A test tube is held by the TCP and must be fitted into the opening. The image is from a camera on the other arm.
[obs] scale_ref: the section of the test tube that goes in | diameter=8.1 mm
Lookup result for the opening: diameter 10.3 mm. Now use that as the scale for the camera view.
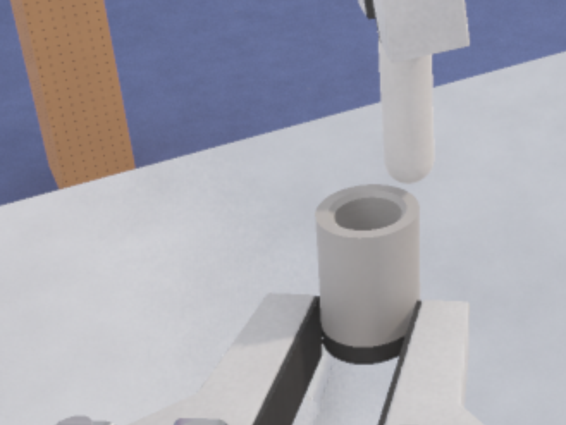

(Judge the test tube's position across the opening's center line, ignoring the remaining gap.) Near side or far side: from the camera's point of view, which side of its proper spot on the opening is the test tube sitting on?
Far side
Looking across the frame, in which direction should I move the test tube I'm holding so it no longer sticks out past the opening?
To the left.
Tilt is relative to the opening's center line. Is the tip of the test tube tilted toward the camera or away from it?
toward
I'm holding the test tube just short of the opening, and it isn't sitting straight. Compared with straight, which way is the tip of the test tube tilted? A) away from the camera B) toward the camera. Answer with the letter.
B
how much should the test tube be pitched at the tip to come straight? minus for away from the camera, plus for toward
-6°
